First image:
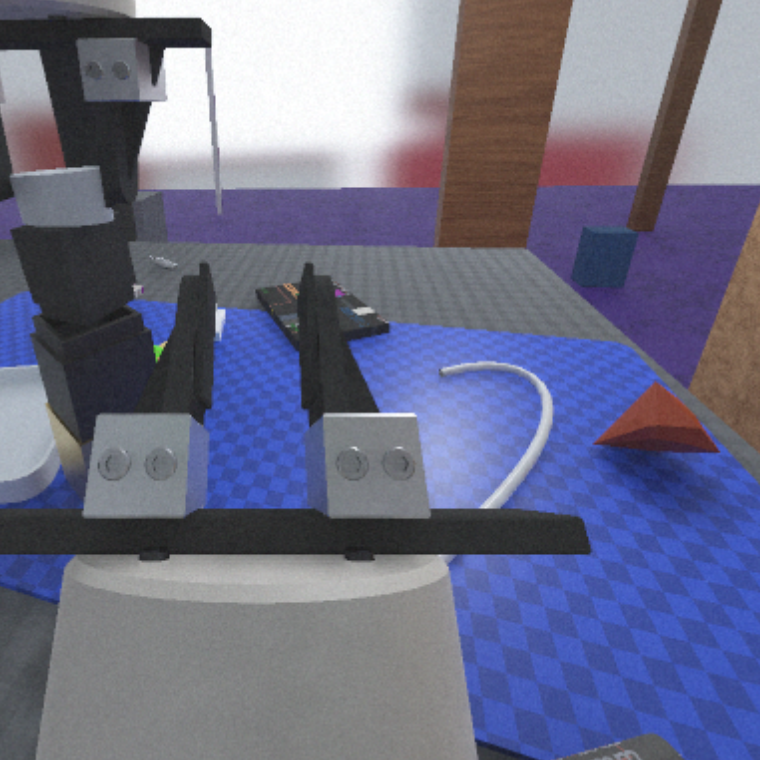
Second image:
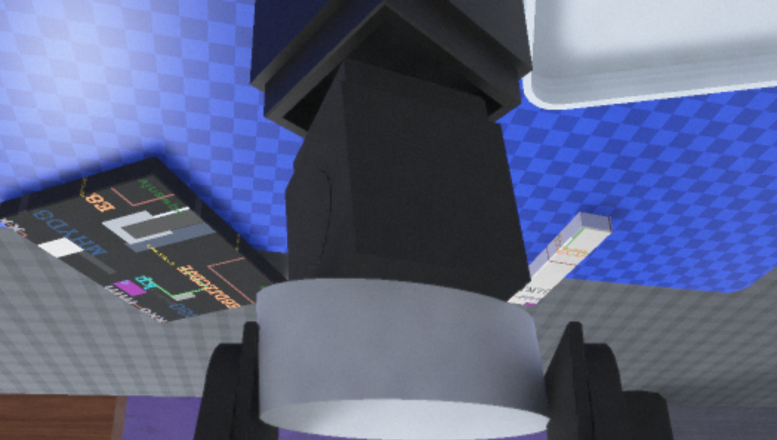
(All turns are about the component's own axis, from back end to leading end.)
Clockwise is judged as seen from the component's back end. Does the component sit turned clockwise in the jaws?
Yes

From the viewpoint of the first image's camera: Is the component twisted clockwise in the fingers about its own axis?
Yes

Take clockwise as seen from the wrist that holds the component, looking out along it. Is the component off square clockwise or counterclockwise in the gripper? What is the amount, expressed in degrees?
26.4° clockwise
